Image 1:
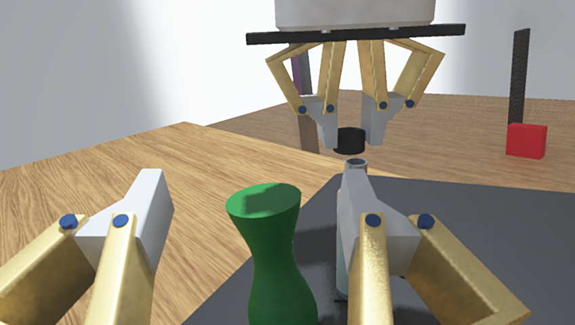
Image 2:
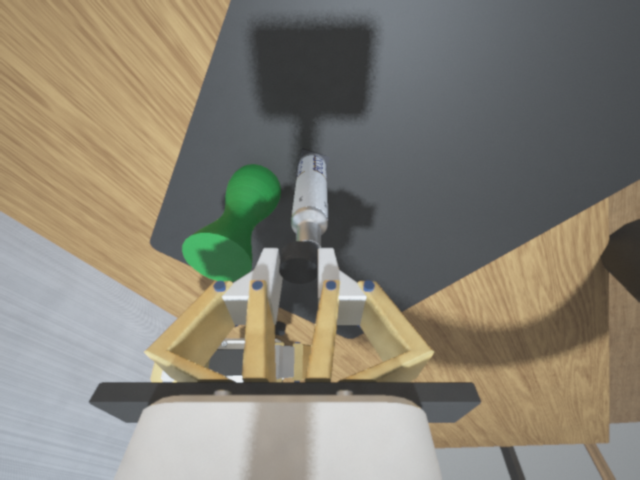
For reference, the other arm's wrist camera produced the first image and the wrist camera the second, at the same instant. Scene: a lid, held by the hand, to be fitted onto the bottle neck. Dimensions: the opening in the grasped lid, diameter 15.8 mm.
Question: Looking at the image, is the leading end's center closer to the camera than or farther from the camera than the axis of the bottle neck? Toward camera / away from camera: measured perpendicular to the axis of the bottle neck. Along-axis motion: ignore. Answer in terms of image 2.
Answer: closer

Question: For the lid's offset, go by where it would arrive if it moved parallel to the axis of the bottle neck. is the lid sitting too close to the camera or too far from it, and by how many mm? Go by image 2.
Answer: too close to the camera, 3 mm
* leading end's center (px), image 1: (348, 149)
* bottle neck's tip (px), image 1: (356, 161)
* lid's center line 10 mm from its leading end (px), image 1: (349, 134)
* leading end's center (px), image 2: (300, 254)
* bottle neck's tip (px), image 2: (308, 249)
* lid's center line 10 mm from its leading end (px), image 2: (299, 269)
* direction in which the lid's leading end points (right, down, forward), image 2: [0.00, -0.68, 0.73]
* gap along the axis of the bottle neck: 7 mm
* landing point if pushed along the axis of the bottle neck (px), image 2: (300, 245)
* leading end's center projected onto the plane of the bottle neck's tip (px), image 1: (348, 159)
